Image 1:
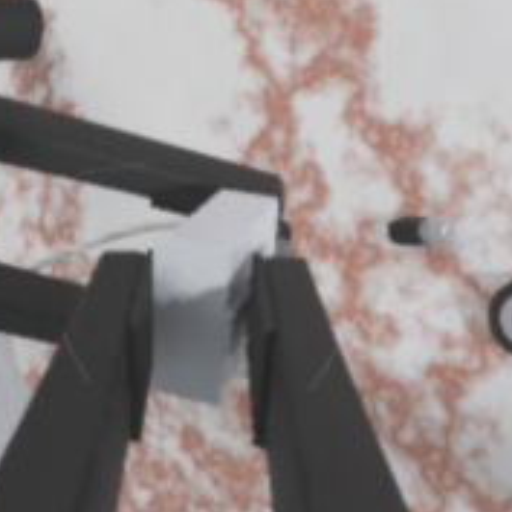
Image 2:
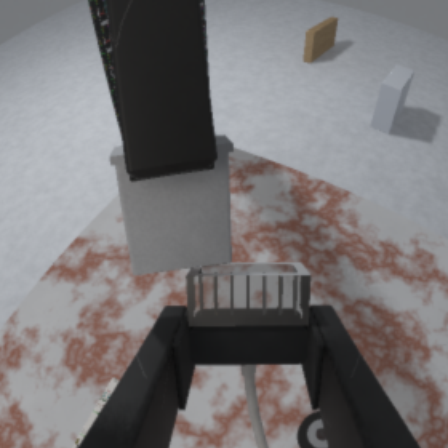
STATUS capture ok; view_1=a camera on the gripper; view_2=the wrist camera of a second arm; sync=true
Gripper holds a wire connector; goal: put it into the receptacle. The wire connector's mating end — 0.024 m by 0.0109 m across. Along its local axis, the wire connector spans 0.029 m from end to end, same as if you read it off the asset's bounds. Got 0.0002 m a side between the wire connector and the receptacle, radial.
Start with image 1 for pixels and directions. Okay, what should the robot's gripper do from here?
Tilt the wire connector's rear end 17° to the right and 5° further from the camera, pivoting on its leading end. Turn it 11° clockwise, as seen from its rear end. Shift the wire connector 1.6 mm to the left and 16.7 mm further from the camera. Then push it straight in.
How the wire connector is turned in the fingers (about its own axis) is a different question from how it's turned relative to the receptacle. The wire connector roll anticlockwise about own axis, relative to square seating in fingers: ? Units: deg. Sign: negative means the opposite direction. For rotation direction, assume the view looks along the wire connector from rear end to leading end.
-1
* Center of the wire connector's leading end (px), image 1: (244, 256)
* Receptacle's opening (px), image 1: (236, 325)
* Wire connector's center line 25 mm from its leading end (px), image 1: (197, 314)
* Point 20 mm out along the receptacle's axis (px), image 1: (236, 386)
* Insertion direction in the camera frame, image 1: [0.04, -0.53, 0.84]
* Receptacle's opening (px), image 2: (248, 268)
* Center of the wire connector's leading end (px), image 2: (181, 259)
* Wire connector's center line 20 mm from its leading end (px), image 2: (173, 182)
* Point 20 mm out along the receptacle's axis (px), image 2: (247, 189)
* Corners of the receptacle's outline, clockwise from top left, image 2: (202, 264), (293, 264), (298, 273), (197, 273)
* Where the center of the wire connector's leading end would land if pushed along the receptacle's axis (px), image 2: (181, 271)
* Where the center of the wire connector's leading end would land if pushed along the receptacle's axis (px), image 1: (244, 248)
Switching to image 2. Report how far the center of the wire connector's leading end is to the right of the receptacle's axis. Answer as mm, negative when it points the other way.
-16.7
